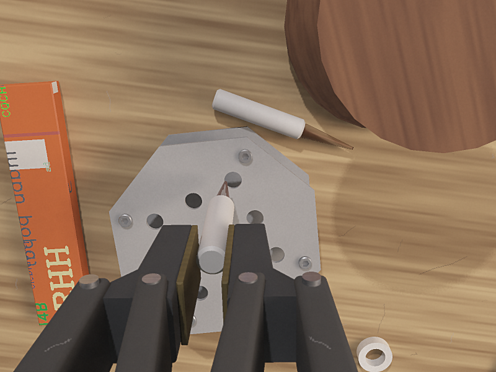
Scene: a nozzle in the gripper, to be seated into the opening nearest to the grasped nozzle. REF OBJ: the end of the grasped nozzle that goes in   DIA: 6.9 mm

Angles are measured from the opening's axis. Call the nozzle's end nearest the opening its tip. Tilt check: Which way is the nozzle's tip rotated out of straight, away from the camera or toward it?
The tip is rotated 5° toward the camera.
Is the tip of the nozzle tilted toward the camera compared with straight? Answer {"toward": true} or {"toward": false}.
{"toward": true}
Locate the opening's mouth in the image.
x=233, y=180
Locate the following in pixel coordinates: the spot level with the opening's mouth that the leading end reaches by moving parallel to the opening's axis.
x=226, y=176
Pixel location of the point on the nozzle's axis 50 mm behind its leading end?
x=216, y=236
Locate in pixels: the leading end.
x=225, y=182
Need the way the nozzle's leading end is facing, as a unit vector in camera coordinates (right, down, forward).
[0.02, -0.35, 0.94]
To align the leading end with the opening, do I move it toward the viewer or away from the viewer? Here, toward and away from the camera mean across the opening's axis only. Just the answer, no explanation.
Away
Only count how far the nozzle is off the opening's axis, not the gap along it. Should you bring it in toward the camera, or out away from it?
Out away from it
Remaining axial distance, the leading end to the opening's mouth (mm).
9 mm
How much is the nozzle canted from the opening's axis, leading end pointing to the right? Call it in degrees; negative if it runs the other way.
0
